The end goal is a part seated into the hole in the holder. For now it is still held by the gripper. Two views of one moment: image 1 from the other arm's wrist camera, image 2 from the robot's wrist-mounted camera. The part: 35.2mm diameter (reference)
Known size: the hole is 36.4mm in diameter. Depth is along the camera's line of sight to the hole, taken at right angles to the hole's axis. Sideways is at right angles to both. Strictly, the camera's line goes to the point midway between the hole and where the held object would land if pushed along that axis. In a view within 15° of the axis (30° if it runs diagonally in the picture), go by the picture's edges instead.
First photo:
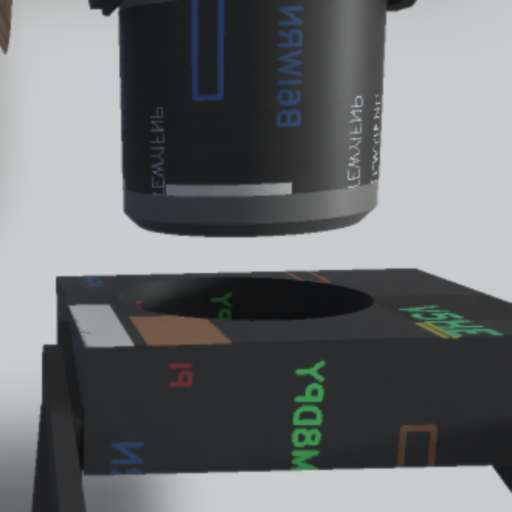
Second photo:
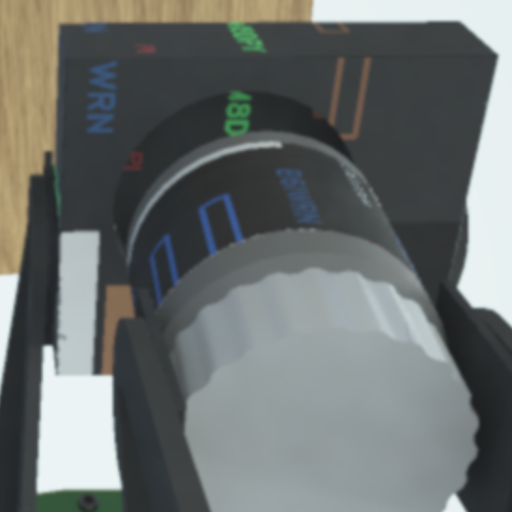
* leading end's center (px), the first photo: [246, 220]
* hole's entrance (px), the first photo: [243, 296]
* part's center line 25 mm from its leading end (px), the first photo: [248, 37]
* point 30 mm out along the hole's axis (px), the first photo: [250, 83]
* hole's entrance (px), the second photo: [234, 207]
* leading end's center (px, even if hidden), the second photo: [250, 240]
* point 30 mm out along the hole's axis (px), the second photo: [277, 307]
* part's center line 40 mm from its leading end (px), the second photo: [304, 407]
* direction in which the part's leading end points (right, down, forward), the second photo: [0.02, -0.55, 0.83]
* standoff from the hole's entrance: 11 mm
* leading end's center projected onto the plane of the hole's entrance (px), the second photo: [235, 206]
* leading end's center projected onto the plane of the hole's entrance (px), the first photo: [244, 296]

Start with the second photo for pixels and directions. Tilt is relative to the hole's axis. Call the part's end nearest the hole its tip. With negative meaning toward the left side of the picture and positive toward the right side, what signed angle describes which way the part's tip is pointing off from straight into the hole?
+3°

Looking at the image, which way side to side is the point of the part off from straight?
Right
